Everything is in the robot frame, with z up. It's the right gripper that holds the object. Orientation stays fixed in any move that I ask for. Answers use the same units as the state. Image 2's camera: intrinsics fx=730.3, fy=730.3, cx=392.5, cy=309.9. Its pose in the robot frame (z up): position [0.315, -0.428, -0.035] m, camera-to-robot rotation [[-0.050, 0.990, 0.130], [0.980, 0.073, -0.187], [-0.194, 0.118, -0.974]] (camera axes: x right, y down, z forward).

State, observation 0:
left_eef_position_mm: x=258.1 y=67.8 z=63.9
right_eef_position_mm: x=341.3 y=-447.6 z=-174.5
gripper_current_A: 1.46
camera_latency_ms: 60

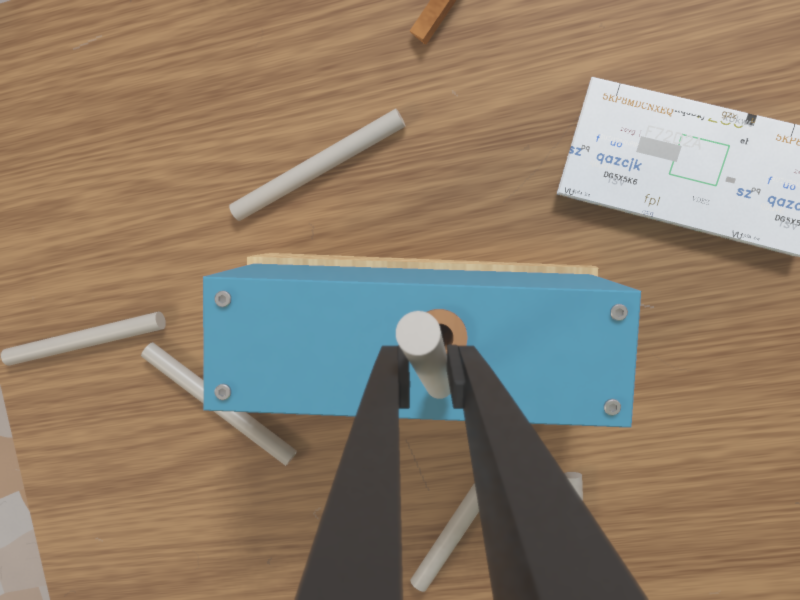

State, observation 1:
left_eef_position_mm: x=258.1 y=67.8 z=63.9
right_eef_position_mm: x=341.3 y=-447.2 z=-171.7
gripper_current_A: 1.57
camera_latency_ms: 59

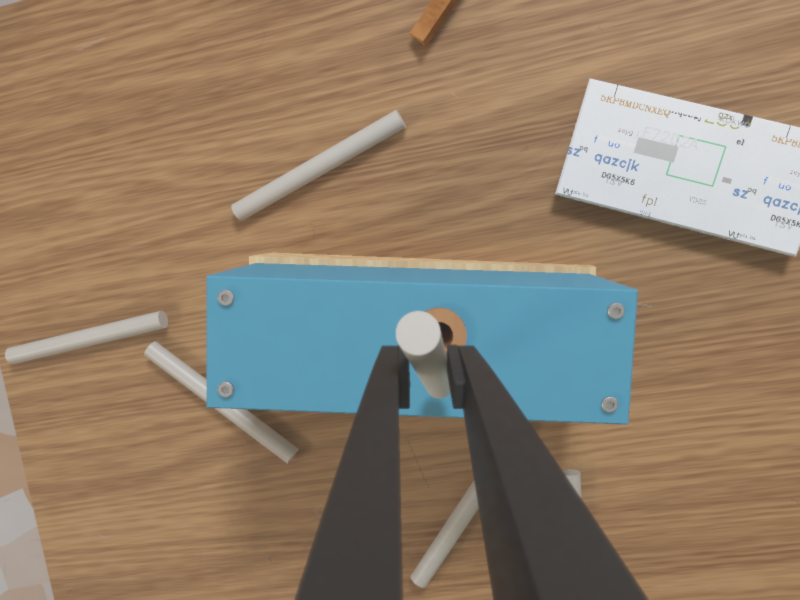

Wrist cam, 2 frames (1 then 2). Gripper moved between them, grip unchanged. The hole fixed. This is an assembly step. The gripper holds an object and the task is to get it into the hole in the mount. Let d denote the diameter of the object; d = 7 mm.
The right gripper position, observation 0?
x=341.3 y=-447.6 z=-174.5

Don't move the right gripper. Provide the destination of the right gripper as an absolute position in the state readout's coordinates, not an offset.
x=341.3 y=-447.2 z=-171.7
